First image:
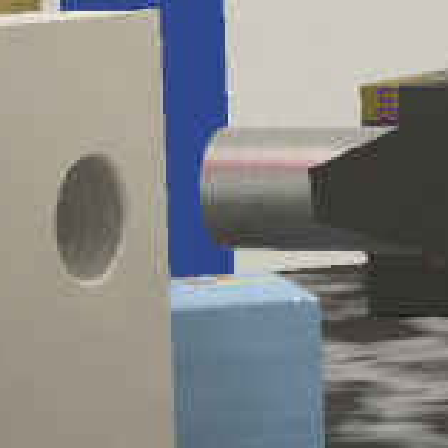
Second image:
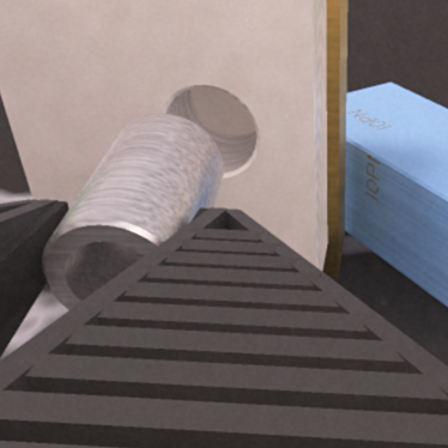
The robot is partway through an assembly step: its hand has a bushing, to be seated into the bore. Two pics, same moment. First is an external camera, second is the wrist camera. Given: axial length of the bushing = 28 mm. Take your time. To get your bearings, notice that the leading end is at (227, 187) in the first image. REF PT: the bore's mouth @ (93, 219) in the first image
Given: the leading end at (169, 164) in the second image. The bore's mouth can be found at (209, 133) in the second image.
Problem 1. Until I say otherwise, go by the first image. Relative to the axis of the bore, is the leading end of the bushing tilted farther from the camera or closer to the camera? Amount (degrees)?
4.2° closer

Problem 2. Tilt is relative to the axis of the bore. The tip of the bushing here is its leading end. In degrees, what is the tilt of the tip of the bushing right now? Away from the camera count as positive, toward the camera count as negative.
-4.2°

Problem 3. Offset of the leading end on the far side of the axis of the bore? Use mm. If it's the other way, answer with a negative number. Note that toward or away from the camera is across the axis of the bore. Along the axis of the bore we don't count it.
-0.9

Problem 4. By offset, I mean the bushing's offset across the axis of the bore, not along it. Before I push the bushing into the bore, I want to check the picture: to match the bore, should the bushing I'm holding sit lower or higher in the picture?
lower

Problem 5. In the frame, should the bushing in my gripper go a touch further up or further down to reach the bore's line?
down
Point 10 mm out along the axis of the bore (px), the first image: (158, 220)
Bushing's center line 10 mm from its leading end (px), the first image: (298, 188)
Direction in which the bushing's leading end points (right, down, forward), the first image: [-0.94, 0.02, 0.34]
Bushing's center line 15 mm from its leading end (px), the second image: (143, 218)
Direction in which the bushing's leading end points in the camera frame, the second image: [-0.02, -0.60, 0.80]
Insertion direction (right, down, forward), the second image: [0.05, -0.59, 0.80]
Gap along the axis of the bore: 20.7 mm
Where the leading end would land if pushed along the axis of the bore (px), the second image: (205, 109)
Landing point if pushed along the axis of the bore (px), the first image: (90, 186)
